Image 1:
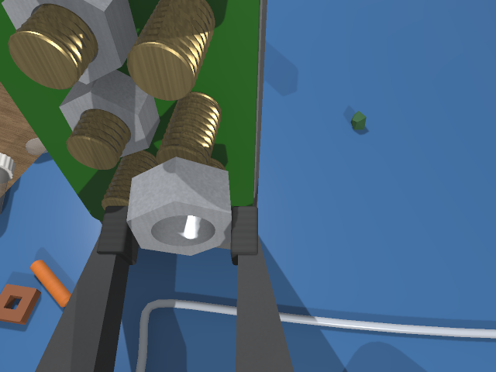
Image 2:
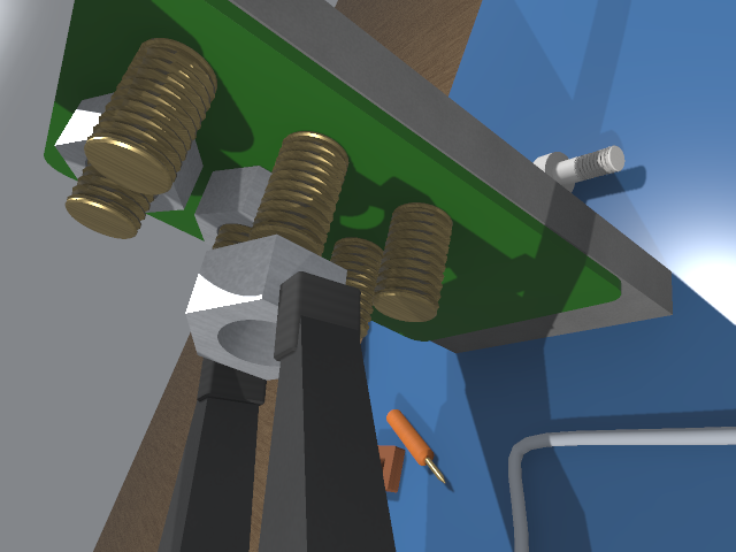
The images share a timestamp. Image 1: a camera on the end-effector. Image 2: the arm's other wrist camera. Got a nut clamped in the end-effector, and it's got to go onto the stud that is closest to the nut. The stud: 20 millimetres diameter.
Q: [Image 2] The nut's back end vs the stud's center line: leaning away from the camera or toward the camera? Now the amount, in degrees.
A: 13° toward

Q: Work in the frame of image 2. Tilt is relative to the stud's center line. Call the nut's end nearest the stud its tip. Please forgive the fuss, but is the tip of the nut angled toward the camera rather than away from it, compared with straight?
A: No

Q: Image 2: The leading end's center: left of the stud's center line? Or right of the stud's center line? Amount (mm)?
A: 1.1 mm right

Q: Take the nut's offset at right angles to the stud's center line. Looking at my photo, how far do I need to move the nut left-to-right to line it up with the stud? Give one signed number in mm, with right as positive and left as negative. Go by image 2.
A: -1.1 mm

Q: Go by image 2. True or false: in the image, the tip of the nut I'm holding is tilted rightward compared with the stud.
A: False

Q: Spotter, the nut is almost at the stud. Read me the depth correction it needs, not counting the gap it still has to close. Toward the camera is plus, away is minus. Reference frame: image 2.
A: -3.9 mm

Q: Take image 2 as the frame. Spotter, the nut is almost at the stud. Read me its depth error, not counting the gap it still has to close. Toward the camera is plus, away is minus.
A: +3.9 mm

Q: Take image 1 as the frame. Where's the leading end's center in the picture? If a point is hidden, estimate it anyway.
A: (184, 189)

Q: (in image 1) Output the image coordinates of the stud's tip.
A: (181, 165)

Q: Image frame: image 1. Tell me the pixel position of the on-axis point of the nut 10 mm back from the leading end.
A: (183, 213)

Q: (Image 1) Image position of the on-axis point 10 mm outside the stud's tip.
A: (174, 186)

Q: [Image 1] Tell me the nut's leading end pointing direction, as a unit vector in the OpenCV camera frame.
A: [-0.09, -0.81, 0.58]

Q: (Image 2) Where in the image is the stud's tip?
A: (284, 249)

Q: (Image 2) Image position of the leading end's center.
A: (278, 283)

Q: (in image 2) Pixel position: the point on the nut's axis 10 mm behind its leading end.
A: (270, 318)

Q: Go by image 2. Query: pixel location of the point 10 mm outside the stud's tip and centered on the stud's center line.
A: (273, 283)

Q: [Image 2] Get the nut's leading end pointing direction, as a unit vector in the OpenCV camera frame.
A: [0.07, -0.80, 0.60]

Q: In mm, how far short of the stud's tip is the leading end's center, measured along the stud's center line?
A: 11.0 mm

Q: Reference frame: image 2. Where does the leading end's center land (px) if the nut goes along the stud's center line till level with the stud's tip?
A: (290, 244)

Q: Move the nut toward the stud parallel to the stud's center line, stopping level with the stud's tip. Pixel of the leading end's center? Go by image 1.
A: (191, 166)
